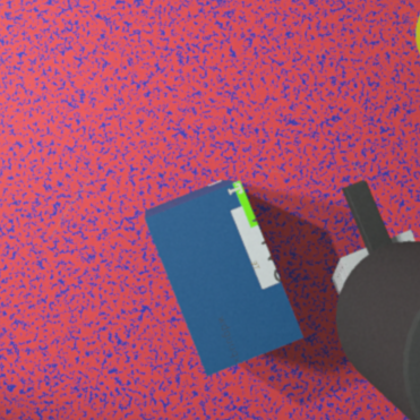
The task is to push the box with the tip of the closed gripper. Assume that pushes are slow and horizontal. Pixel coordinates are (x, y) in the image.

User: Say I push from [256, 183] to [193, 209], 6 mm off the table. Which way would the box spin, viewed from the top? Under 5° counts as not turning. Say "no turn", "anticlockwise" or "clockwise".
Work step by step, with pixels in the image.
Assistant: In the image, it goes mostly left.
The center of mass is at [215, 266]. Projected to the push's height, it's at [209, 258].
The push's line passes above the center of mass.
Pushing left, above the center of mass, turns it counterclockwise.
Answer: anticlockwise
